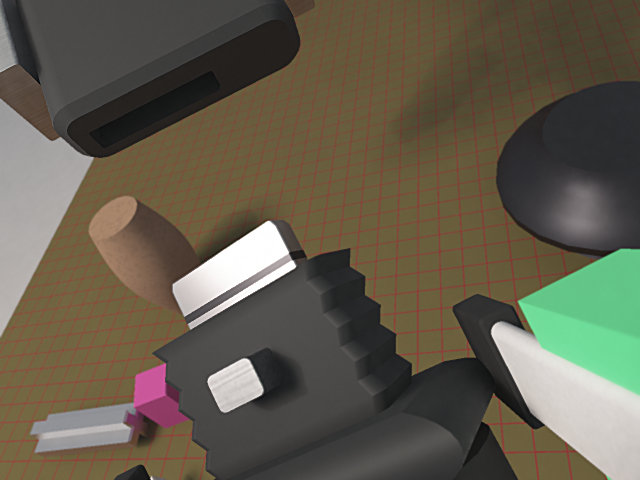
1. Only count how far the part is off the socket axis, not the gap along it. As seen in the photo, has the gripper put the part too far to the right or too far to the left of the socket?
It has put it too far to the right.
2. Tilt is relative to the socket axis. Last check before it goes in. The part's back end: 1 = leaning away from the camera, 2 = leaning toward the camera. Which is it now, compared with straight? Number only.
1
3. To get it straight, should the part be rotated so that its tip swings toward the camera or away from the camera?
Away from the camera
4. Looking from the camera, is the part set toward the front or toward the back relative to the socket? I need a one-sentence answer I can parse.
It is set toward the back.
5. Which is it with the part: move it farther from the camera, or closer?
Move it closer to the camera, 7 mm.
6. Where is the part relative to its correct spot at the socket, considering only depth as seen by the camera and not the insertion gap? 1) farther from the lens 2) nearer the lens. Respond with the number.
1
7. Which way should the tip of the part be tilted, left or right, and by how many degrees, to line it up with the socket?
Right, 3 degrees
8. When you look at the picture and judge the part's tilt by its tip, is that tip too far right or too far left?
The tip is too far left.
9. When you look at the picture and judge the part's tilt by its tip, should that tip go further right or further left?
The tip should go further right.
